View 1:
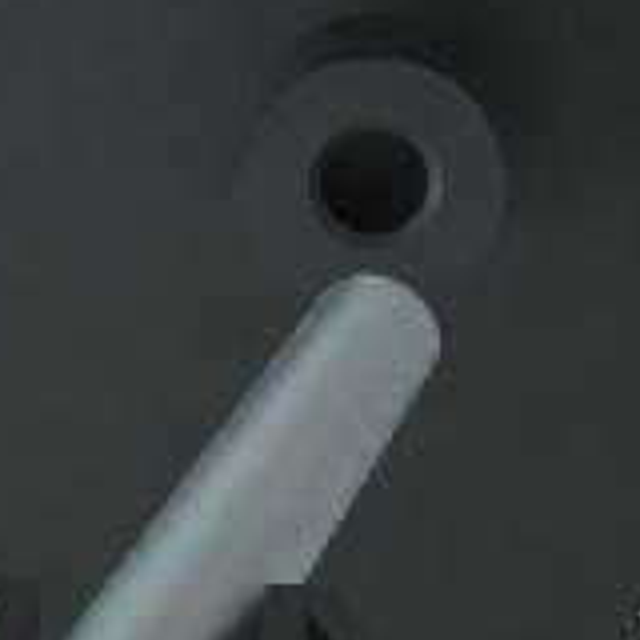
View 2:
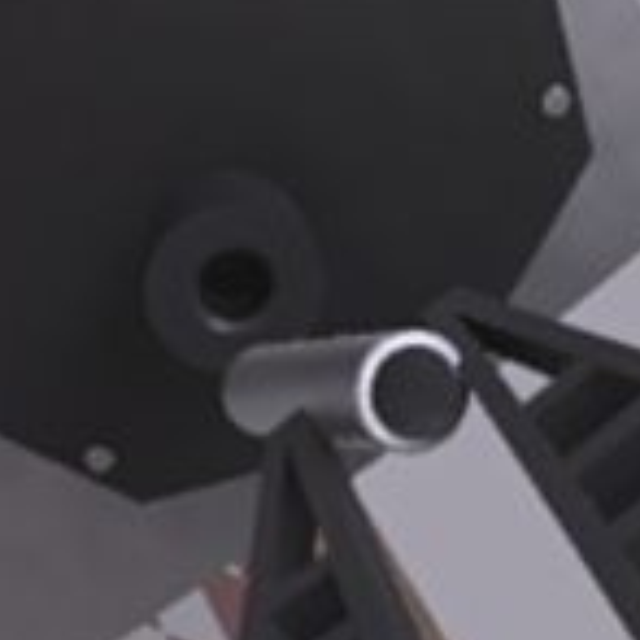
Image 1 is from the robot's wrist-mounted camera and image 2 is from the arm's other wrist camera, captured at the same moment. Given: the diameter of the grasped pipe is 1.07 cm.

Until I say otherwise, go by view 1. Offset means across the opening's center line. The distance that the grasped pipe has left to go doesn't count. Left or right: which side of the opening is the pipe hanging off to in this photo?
left
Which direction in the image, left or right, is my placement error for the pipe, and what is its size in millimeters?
Left, 1 mm
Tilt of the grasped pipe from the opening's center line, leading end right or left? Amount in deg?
right, 22 degrees
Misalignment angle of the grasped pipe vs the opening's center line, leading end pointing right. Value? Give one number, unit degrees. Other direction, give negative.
22
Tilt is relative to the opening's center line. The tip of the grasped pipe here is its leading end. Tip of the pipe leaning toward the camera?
Yes
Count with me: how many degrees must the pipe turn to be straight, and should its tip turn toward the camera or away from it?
8 degrees, away from the camera.
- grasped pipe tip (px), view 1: [376, 333]
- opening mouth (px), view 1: [374, 186]
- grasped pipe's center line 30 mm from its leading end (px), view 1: [220, 565]
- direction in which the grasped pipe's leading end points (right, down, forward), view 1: [0.27, -0.33, 0.90]
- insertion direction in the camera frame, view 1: [-0.11, -0.19, 0.98]
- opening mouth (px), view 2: [235, 289]
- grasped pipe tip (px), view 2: [266, 390]
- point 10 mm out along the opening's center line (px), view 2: [240, 312]
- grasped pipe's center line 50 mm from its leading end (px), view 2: [414, 392]
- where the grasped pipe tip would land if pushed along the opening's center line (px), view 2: [240, 287]
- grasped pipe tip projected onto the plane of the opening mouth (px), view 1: [366, 183]
